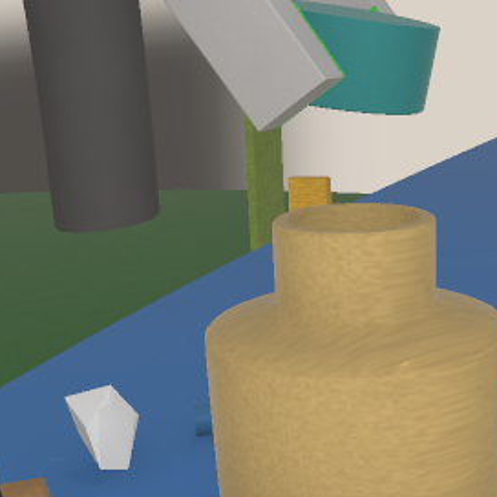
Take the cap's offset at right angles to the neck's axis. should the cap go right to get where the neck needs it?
yes
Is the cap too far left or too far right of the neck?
left
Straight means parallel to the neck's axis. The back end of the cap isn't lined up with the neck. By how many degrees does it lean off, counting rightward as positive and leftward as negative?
+11°
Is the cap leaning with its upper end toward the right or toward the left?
Its upper end is leaning toward the right.
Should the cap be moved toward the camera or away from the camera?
toward the camera
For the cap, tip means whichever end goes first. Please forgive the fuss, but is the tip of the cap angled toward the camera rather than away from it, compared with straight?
No
